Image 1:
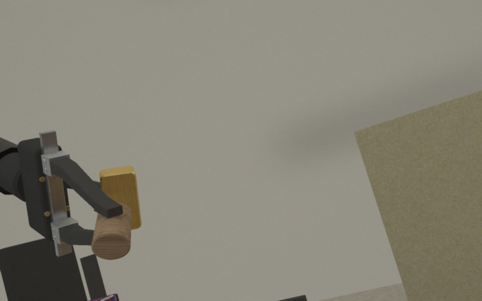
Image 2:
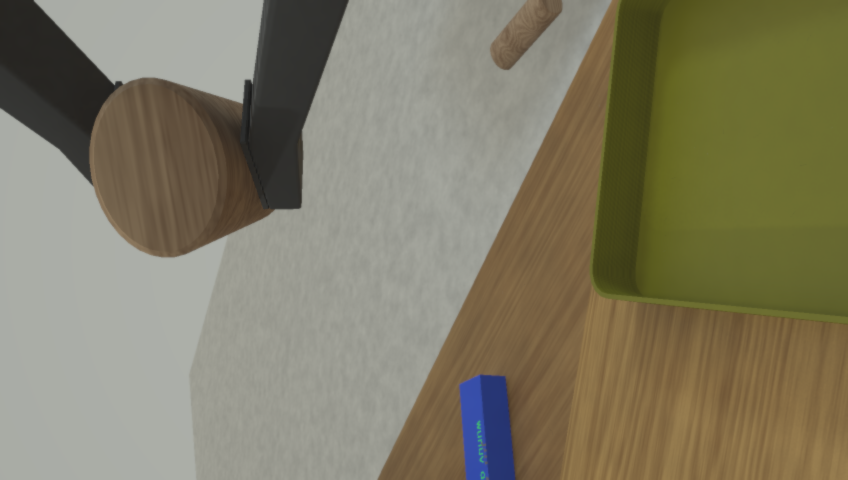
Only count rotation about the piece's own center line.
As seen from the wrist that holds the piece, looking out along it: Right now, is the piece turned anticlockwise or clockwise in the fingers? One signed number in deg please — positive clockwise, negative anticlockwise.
-7
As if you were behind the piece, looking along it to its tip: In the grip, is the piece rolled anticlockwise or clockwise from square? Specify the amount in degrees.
7 degrees anticlockwise
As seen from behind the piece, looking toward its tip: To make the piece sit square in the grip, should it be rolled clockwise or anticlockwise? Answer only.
clockwise
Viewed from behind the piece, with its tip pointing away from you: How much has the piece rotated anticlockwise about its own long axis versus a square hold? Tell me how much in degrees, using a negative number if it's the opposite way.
7
